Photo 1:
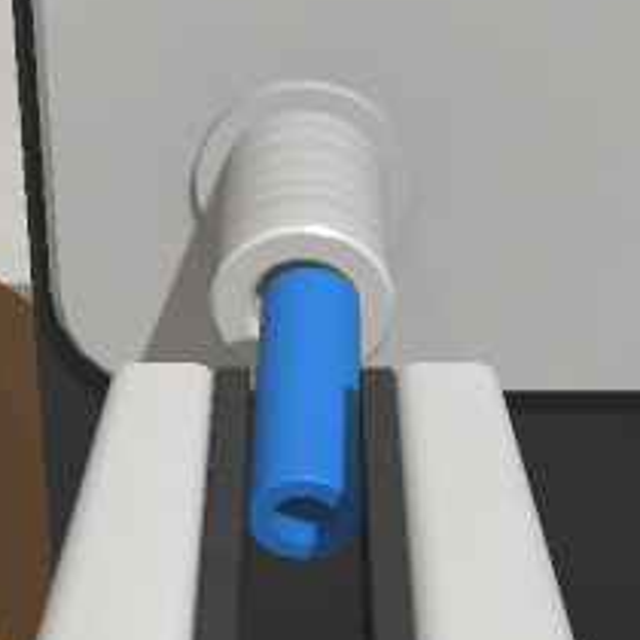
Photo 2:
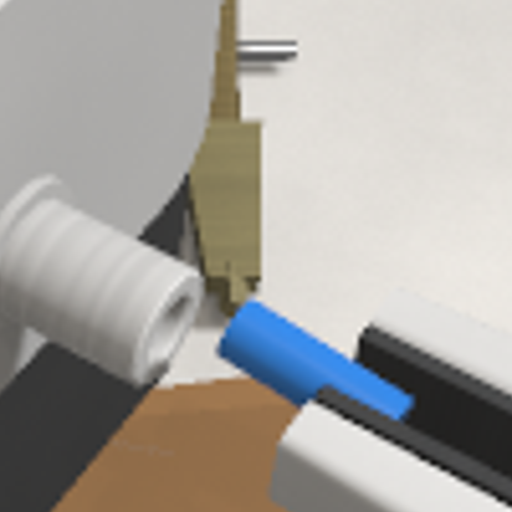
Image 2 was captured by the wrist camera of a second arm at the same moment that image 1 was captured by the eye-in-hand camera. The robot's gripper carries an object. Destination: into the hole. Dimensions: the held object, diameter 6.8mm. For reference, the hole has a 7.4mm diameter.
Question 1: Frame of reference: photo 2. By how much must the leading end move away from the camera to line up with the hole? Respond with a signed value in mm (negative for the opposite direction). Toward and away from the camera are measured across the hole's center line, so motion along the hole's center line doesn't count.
3.6
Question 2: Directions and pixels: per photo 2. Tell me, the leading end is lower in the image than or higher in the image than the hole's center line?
higher
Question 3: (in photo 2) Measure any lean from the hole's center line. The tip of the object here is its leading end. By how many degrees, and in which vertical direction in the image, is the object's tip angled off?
5° up
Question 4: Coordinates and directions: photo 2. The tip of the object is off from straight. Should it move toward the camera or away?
away
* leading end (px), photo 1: (310, 306)
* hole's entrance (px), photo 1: (302, 308)
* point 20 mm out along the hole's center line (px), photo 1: (302, 491)
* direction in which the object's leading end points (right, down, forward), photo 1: [0.03, -0.48, 0.88]
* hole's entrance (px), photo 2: (169, 330)
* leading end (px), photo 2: (235, 327)
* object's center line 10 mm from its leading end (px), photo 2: (318, 379)
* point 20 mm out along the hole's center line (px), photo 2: (338, 418)
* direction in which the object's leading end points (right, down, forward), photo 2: [-0.80, -0.55, 0.26]
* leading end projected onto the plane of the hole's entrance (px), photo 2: (175, 296)
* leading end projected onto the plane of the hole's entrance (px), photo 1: (310, 250)
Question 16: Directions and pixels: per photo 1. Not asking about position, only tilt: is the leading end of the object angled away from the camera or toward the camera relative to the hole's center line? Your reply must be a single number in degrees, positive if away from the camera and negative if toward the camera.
-6
